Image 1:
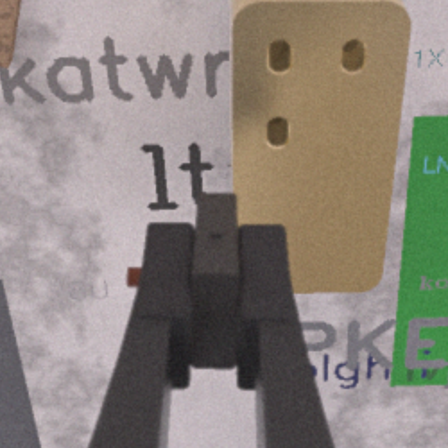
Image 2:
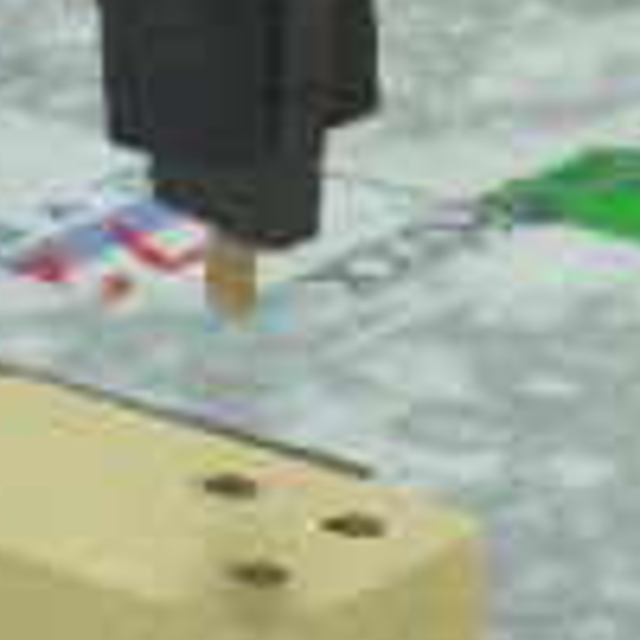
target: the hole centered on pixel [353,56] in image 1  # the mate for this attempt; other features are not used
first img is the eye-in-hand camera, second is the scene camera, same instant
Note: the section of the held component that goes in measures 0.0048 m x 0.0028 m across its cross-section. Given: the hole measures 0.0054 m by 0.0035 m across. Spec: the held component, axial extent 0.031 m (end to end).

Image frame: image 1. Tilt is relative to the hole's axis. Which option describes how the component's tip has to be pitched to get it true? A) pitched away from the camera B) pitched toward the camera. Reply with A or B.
B
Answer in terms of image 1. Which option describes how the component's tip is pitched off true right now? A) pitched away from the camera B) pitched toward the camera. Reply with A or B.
A
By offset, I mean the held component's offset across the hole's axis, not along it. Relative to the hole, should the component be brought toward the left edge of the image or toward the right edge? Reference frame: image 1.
It should be brought toward the right edge.
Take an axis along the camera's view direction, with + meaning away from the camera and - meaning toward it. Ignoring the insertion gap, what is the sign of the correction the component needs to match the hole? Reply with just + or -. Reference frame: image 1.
-
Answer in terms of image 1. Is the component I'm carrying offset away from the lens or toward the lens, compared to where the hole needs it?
It's offset away from the lens.
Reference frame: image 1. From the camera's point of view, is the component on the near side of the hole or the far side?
The far side.
